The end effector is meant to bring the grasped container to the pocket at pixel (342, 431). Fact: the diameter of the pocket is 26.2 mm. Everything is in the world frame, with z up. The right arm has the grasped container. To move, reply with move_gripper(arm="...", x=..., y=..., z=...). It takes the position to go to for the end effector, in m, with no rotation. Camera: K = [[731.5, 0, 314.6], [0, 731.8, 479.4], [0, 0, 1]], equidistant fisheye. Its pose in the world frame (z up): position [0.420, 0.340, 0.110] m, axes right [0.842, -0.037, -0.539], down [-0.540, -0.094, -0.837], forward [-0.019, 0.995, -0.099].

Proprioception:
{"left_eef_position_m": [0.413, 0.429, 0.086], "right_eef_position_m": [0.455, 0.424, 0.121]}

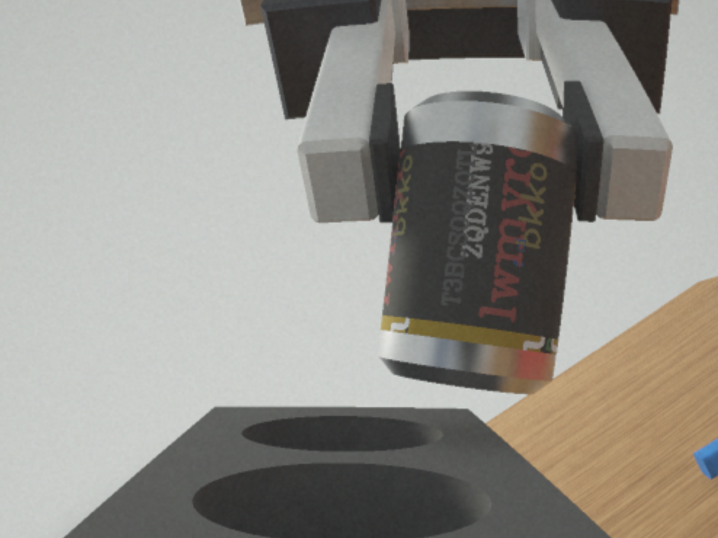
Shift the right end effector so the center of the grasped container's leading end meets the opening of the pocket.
move_gripper(arm="right", x=0.439, y=0.429, z=0.124)
